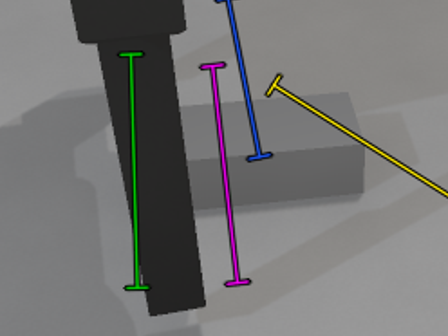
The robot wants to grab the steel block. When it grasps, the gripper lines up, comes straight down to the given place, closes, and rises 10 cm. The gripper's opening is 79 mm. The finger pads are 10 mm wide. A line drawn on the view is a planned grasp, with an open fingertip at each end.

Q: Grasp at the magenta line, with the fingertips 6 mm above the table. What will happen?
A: It's held firmly, and lifts cleanly.
